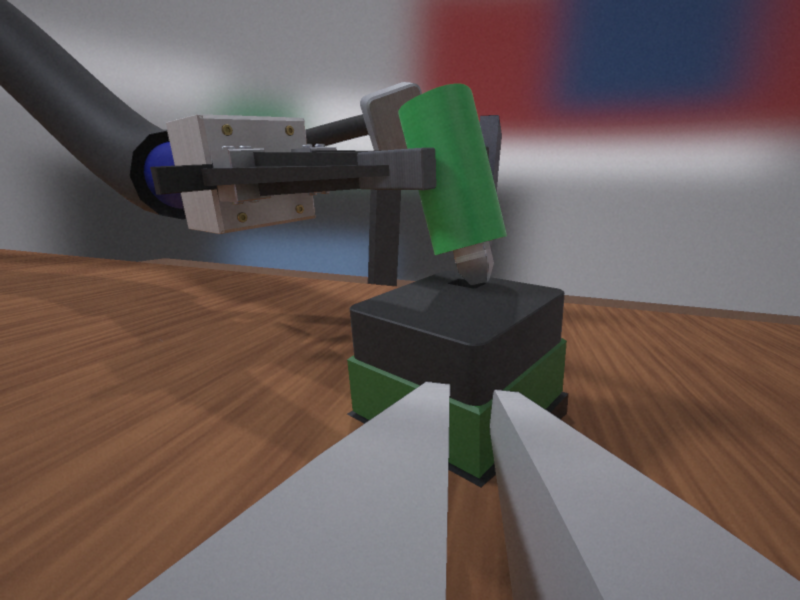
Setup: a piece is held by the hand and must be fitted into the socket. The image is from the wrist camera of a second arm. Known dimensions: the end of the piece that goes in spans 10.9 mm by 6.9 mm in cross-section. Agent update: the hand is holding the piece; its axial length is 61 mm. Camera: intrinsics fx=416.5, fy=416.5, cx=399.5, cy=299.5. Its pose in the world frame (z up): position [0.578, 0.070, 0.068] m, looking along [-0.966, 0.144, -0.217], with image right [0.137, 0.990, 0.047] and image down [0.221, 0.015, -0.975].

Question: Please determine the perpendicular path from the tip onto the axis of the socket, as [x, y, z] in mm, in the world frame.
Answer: [-4.5, -3.4, 0.0]
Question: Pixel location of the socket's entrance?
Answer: (466, 283)
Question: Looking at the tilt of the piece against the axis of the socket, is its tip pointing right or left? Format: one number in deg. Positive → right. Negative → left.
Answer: 14
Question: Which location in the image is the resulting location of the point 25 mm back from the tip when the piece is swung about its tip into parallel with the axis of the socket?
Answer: (480, 207)
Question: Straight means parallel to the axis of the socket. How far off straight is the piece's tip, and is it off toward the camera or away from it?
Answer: 12°, toward the camera
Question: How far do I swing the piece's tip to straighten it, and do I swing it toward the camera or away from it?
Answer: 12°, away from the camera
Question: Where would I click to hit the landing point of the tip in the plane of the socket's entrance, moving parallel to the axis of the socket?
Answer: (479, 286)
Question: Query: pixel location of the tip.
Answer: (479, 282)
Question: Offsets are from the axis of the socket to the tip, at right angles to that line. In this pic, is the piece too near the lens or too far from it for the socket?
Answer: Too near
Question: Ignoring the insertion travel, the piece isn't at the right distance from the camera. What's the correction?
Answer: Move it farther from the camera.
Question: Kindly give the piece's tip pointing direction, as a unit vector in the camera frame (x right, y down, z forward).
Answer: [0.26, 0.96, 0.07]
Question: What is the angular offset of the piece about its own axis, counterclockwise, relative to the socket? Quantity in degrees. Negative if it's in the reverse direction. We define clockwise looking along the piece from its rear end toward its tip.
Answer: 17
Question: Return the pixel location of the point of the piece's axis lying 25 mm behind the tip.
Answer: (461, 210)
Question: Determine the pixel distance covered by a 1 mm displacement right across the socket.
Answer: 2.9
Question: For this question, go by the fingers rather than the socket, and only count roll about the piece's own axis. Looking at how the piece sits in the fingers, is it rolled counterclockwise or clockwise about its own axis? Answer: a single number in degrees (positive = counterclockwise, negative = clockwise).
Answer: 18
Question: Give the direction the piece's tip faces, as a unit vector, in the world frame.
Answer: [0.18, 0.28, -0.94]
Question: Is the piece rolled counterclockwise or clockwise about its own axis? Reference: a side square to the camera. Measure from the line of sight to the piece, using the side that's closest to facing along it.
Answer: clockwise
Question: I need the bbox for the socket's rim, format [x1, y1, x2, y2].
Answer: [446, 278, 486, 288]
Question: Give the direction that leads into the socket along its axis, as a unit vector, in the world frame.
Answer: [-0.09, 0.11, -0.99]
